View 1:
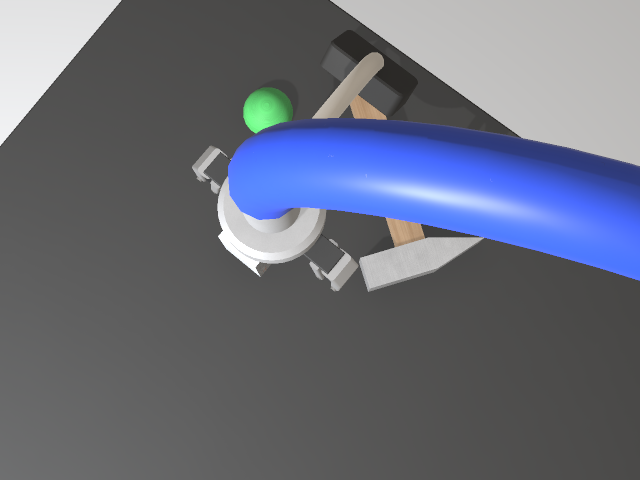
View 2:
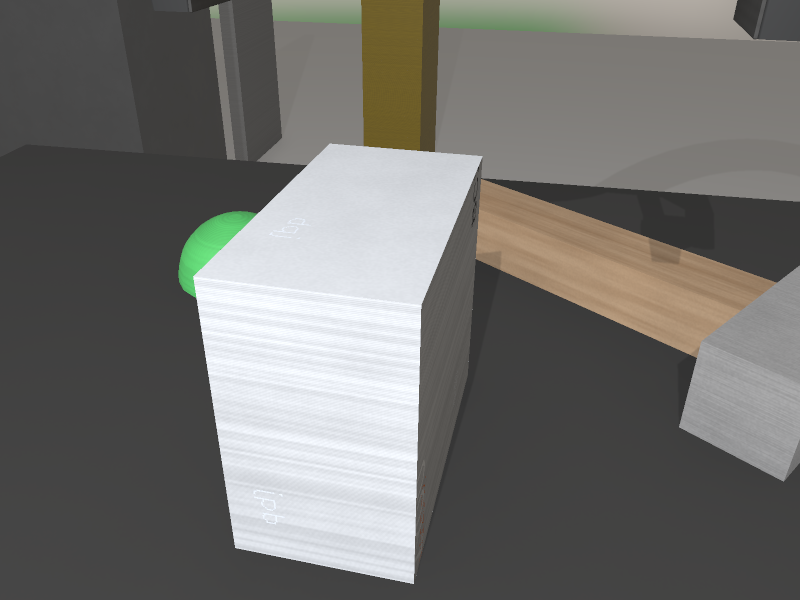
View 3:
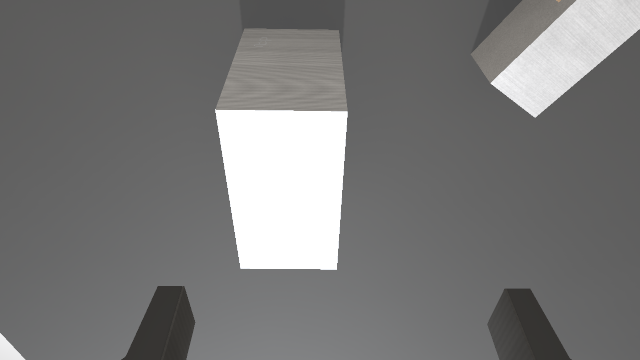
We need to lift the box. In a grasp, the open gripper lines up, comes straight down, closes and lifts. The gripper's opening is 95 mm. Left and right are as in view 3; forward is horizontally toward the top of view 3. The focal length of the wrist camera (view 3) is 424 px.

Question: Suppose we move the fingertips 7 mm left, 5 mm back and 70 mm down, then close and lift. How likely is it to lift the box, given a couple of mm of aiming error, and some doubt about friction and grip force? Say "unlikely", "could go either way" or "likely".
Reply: likely

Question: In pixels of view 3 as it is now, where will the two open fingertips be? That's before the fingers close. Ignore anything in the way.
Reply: (212, 175) and (425, 177)

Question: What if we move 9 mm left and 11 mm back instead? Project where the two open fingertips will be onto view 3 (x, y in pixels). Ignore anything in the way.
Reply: (169, 324) and (459, 326)

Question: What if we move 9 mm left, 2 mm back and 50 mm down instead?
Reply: (196, 201) and (430, 204)

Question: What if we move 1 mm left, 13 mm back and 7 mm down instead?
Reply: (198, 308) and (475, 310)
